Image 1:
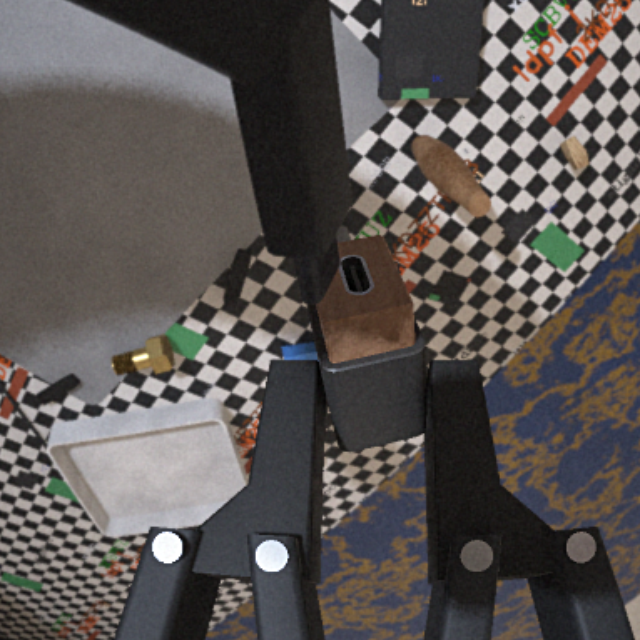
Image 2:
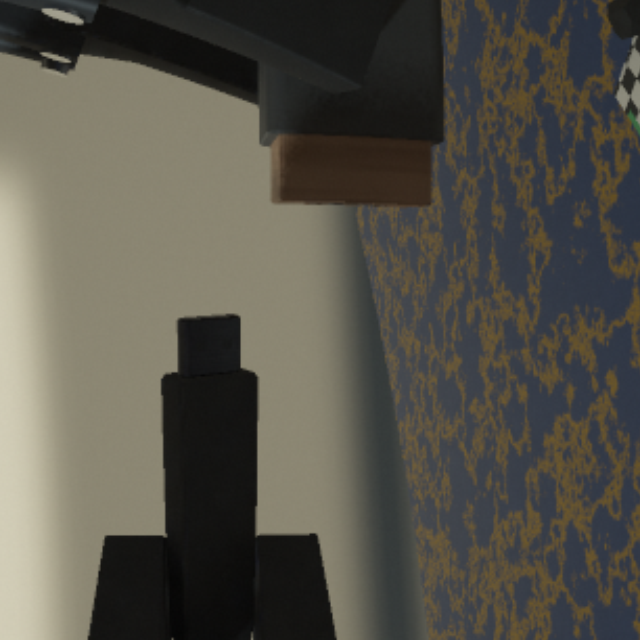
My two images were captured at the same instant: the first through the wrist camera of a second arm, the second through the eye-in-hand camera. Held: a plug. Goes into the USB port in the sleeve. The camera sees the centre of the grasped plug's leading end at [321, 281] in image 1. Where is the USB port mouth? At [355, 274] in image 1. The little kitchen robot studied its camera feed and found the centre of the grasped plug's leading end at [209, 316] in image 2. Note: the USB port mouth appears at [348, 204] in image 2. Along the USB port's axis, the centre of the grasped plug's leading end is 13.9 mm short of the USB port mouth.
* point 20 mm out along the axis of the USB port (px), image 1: [340, 154]
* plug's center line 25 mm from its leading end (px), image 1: [285, 60]
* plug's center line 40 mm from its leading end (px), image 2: [211, 610]
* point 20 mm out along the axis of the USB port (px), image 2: [345, 356]
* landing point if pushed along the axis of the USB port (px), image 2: [208, 200]
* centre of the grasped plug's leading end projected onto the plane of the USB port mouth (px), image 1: [337, 367]
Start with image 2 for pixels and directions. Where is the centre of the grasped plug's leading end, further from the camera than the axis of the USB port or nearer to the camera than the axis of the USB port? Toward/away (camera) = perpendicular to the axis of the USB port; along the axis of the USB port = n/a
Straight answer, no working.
nearer
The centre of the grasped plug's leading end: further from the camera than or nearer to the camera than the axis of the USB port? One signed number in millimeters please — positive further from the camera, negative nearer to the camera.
-7.8
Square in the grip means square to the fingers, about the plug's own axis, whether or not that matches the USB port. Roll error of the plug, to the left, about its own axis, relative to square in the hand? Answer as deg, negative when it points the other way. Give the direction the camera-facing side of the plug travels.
-28
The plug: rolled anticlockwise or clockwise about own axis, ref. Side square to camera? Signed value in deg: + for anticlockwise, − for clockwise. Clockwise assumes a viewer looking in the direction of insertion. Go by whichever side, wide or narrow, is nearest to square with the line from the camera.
-28
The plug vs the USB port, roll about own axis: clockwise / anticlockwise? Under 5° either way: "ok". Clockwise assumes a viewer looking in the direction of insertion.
clockwise
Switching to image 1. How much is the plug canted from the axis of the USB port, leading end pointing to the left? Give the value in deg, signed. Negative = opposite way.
0
